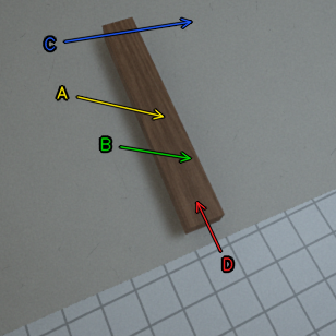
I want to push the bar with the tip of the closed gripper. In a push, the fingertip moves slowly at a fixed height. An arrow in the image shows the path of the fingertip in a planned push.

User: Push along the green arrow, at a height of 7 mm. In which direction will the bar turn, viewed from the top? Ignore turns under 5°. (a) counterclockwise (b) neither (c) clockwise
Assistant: a
